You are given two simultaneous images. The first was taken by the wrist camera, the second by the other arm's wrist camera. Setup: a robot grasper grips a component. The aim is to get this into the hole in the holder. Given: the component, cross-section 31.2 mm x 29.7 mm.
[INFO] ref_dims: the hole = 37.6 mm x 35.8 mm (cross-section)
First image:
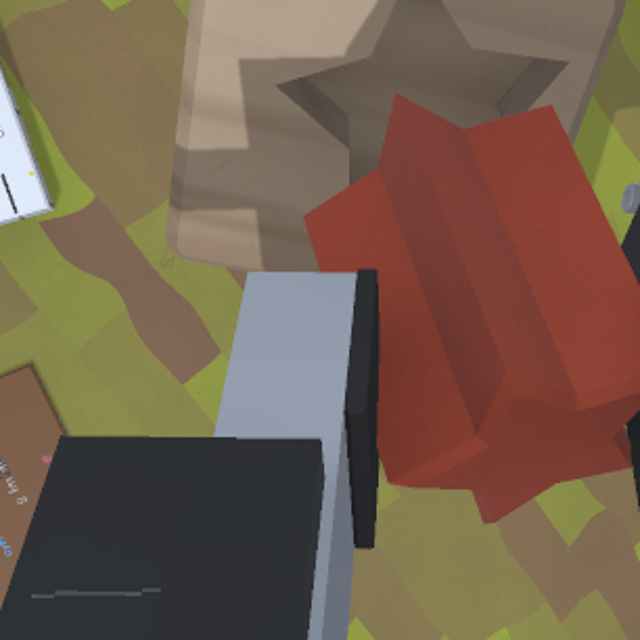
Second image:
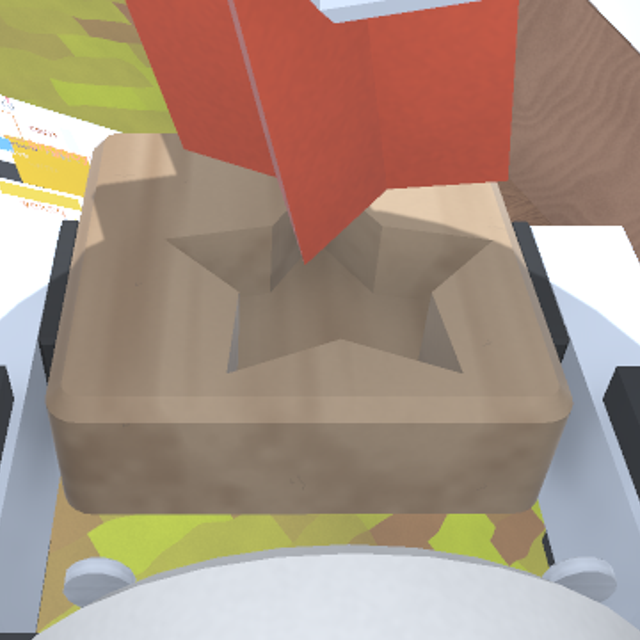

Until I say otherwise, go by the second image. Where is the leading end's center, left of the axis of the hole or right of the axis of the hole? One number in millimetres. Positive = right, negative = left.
0

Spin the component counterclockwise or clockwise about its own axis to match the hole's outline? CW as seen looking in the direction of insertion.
Clockwise

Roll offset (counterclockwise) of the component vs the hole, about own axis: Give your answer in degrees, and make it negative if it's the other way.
16.5

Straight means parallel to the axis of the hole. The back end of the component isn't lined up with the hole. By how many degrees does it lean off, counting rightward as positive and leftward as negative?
-10.3°

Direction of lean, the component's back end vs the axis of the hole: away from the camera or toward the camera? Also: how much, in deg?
19.3 degrees toward

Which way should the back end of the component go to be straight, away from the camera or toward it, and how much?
Away from the camera, 19.3 degrees.
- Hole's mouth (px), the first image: [425, 119]
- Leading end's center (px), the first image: [434, 181]
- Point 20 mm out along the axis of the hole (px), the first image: [435, 197]
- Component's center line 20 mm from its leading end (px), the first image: [486, 311]
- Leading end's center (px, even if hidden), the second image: [351, 130]
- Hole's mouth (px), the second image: [333, 272]
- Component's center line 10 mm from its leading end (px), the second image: [339, 50]
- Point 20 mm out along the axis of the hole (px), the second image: [349, 101]
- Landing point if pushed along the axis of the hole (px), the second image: [337, 272]
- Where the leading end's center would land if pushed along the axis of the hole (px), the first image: [426, 116]
